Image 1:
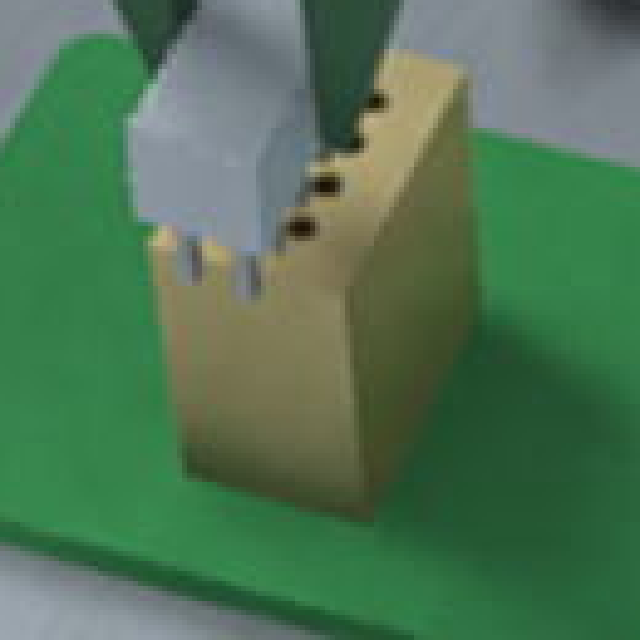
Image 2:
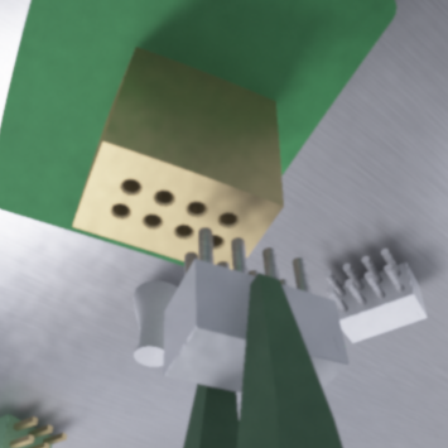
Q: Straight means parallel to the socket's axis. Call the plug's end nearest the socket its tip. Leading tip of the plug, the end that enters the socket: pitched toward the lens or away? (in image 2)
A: Away
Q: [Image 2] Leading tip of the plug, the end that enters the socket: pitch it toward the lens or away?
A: Toward the lens
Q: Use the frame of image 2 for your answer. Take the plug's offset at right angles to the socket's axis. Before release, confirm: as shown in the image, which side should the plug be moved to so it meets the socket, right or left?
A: Left
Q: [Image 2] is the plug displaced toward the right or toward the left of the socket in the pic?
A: toward the right
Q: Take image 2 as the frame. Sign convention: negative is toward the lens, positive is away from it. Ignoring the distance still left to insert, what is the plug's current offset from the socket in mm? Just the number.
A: 5.7
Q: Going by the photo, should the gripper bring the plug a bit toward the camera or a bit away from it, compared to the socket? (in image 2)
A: A bit toward the camera, 5.7 mm.
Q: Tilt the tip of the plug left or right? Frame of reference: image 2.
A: Right
